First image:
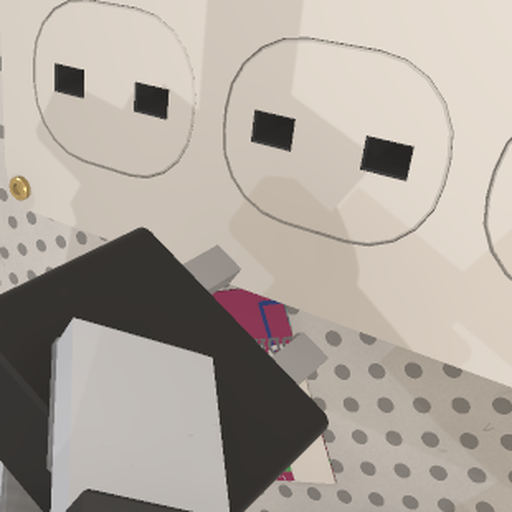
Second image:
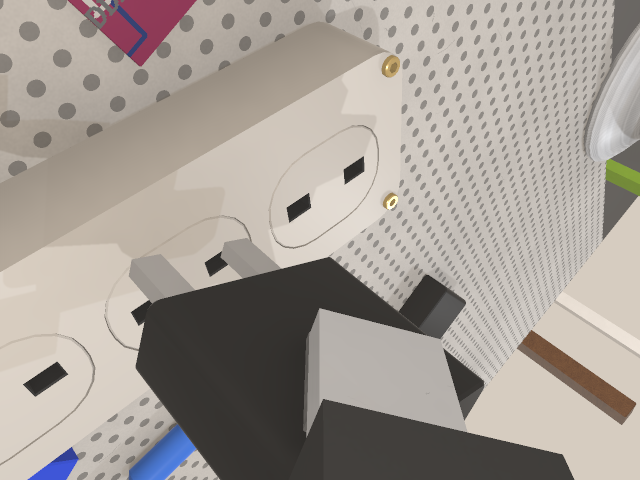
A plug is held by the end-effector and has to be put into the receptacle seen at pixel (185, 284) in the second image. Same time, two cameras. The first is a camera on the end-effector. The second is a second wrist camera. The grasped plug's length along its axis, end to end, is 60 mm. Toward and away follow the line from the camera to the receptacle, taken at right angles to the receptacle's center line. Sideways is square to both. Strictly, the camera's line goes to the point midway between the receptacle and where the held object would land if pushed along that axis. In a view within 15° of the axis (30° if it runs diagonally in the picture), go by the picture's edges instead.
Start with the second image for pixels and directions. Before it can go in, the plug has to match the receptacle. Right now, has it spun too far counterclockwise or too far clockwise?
clockwise

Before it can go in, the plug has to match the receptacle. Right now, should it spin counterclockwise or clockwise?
counterclockwise

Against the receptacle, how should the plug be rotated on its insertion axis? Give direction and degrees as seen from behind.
Anticlockwise 29.4°

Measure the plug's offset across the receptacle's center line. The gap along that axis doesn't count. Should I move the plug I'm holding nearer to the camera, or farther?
I should move it farther.

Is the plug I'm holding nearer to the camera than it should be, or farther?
It's nearer than it should be.

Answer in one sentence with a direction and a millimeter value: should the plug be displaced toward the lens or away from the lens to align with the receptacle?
It should be displaced 25.4 mm away from the lens.
